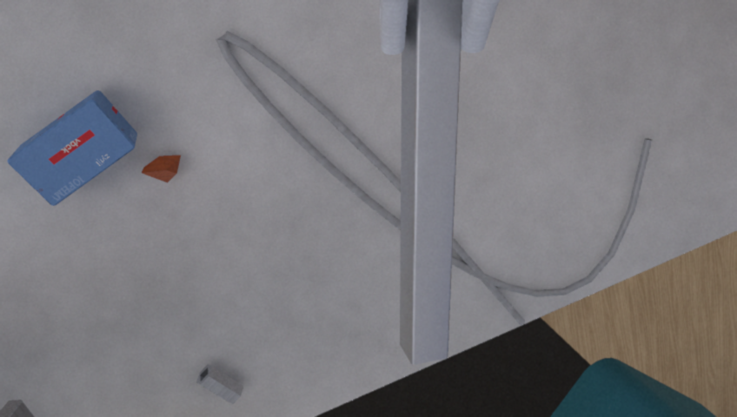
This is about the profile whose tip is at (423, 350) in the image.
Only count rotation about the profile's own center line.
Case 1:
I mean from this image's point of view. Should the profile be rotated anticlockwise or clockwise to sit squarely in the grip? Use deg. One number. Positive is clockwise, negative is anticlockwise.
17
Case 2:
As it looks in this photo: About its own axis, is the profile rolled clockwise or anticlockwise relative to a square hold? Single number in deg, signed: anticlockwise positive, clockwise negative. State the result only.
17
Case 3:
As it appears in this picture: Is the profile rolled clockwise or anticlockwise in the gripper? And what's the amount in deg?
Anticlockwise, 17 degrees
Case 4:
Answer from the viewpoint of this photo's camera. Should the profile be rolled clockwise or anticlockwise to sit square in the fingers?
Clockwise
